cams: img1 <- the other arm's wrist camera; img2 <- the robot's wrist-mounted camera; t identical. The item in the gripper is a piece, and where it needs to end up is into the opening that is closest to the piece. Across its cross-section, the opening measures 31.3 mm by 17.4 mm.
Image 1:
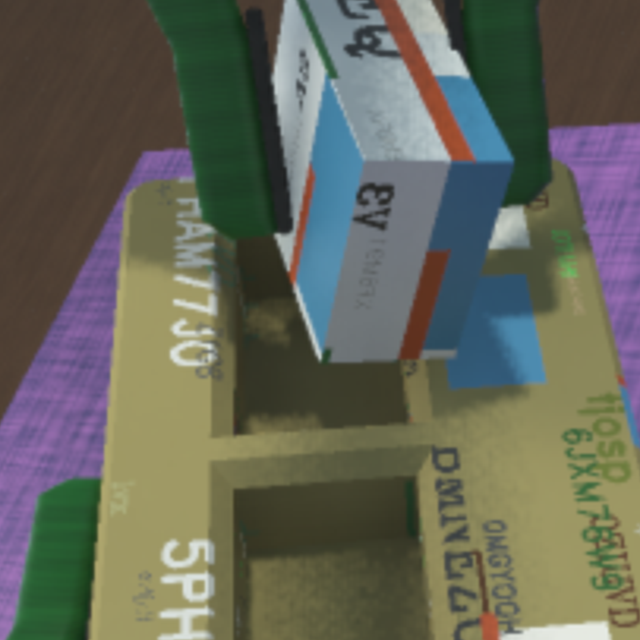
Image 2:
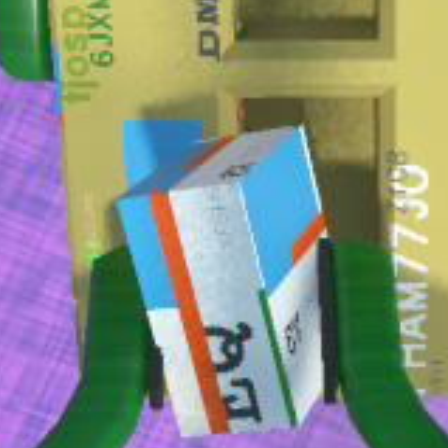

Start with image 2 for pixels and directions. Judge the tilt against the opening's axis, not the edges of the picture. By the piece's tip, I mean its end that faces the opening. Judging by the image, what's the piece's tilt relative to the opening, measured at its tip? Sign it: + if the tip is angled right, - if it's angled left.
13°

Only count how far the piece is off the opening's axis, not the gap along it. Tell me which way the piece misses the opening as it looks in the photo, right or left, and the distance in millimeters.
Left, 3.8 millimeters

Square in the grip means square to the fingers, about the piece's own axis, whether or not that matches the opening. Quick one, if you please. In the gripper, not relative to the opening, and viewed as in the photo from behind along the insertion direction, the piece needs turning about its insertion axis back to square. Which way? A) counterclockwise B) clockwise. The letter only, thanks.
B

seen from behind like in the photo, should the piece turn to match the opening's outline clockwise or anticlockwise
clockwise

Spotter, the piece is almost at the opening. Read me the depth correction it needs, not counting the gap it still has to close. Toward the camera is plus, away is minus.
+1.5 mm

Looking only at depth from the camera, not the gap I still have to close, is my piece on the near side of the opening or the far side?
It's on the far side.

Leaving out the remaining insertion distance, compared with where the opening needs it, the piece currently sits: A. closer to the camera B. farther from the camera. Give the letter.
B

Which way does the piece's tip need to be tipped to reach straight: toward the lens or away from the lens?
Away from the lens, by 2°.
